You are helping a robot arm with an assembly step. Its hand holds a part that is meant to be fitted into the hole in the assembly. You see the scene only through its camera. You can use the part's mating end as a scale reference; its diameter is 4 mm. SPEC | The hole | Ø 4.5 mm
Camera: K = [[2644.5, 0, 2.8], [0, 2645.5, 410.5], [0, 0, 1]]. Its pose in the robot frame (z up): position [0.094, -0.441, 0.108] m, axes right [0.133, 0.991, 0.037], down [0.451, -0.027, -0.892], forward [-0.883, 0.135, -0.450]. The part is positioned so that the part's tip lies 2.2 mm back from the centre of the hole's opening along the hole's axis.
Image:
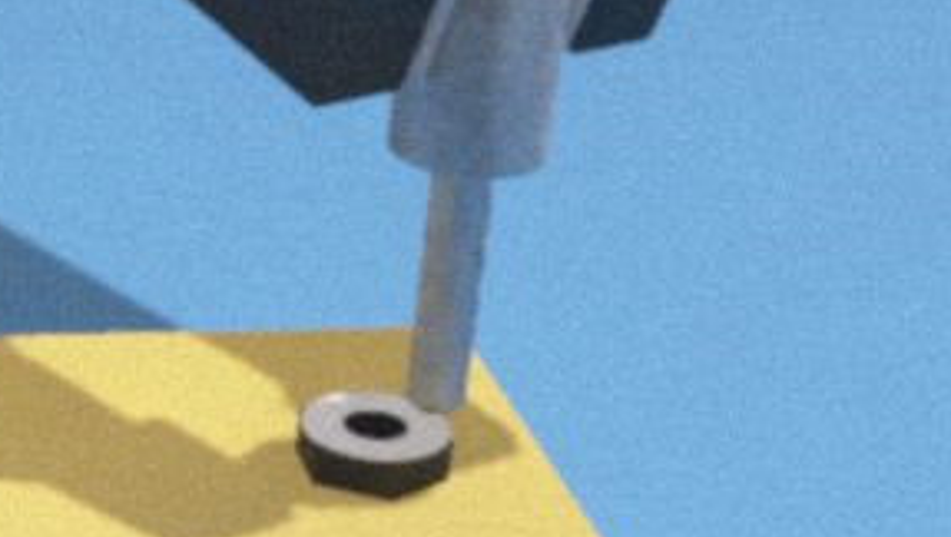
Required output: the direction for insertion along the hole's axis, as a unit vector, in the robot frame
[0.00, 0.00, -1.00]

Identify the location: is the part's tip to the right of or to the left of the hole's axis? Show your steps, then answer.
Tip at [434, 405], hole at [375, 425]
Gap along the axis ≈ 2.2 mm
Pushed straight in, it lands at [430, 434]
Its miss has a component of 55.8 px to the right
Scale that way ≈ 15.19 px/mm
Offset = 55.8 / 15.19 = 3.7 mm
=> Right

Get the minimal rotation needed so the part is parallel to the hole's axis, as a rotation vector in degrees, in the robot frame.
[0, 0, 0]

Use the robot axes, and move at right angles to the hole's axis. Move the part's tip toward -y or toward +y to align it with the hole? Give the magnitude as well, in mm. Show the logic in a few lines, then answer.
Move to the right ≈ -3.7 mm, along [0.31, 0.95, 0.00]
Move away from the viewer ≈ 0.3 mm, along [-0.95, 0.31, 0.00]
y: -3.7 × 0.95 + 0.3 × 0.31 = -3.4 mm
=> -y, 3.4 mm

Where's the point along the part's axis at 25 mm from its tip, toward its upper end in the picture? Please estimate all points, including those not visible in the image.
[480, 43]

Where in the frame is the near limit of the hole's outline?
[373, 440]

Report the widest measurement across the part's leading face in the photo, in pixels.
43 px

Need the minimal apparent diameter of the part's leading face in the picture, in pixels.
18 px

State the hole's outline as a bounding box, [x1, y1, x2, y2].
[342, 410, 408, 441]

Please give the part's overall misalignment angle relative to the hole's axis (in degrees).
0°
